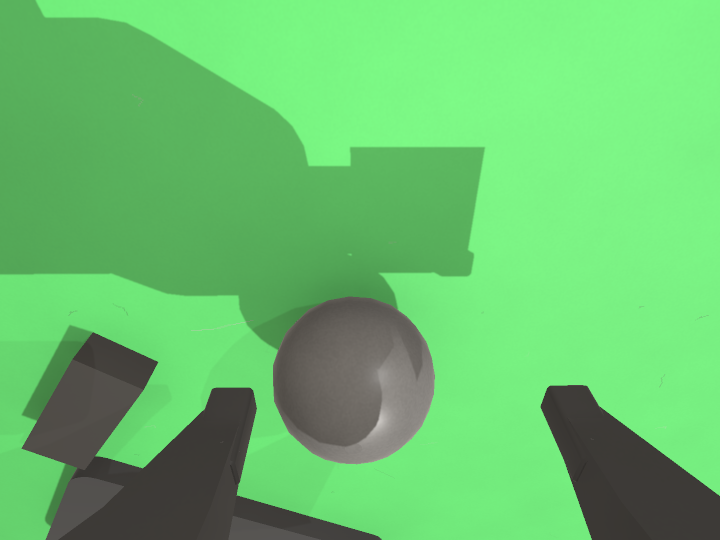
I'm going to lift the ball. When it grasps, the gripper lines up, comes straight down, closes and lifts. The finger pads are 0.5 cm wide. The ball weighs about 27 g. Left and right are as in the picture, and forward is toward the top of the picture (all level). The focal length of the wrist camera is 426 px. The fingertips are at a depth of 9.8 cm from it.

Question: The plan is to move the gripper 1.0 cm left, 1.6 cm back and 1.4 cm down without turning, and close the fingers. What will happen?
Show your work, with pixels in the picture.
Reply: Open fingertips: (236, 396) and (473, 394)
Their height above the table: 2.5 cm
Way in: clear.
The fingers overlap it by 1.9 cm from their tips.
Width at the pads: 4.2 cm
Once gripped, the pads press on it about 15° from head-on.
Weight: about 27 g
Center of mass: (353, 376), 0.4 cm horizontally from the middle of where it's gripped
The pads can hold that.
Answer: It's held firmly, and lifts cleanly.
